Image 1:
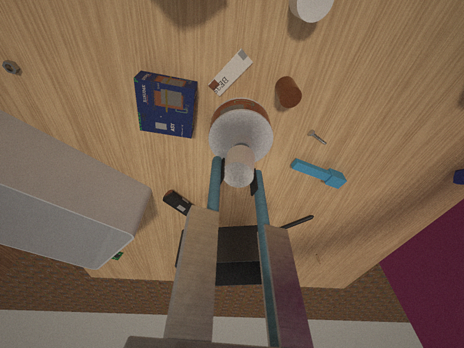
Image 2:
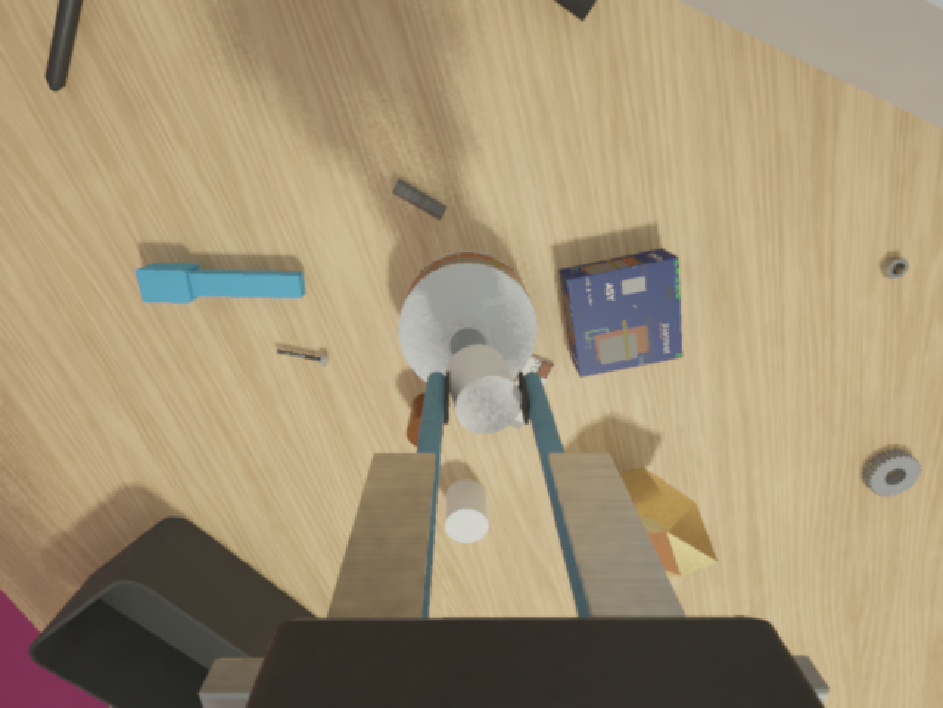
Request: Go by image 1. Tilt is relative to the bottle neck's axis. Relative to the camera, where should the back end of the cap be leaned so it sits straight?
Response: Away from the camera
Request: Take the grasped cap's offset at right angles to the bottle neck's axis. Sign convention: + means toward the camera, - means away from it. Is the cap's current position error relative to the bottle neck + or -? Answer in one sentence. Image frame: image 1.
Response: The error is +.
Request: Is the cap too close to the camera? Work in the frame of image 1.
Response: Yes.
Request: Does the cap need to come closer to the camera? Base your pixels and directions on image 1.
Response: No.
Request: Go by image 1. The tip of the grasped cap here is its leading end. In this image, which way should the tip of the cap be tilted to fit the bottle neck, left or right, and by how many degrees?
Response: Left, 6.8 degrees
